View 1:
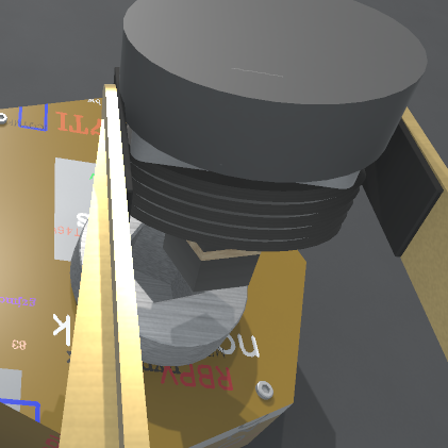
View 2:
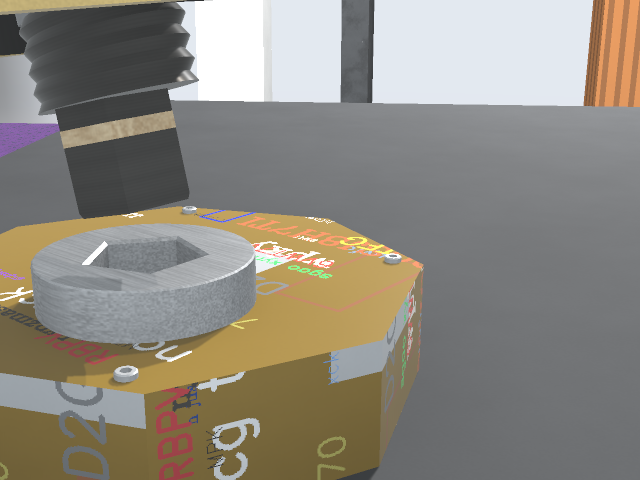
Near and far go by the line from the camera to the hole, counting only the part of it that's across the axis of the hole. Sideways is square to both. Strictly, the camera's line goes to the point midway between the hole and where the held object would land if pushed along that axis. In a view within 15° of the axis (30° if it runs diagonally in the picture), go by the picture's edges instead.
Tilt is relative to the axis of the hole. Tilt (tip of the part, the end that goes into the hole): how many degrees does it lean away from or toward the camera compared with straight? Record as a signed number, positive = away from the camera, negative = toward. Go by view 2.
-10°

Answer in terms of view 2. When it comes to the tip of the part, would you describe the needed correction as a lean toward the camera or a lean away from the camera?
Away

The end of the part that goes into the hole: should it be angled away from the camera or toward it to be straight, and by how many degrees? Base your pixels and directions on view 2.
Away from the camera, 10°

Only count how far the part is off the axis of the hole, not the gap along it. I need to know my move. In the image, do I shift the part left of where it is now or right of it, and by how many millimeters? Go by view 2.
Right of it, 1.0 mm

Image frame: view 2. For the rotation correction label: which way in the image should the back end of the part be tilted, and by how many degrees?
Right, 9°

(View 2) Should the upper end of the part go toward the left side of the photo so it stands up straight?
No

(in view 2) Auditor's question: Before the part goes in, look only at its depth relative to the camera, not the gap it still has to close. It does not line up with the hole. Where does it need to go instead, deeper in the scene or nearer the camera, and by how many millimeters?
Deeper in the scene, 10.2 mm
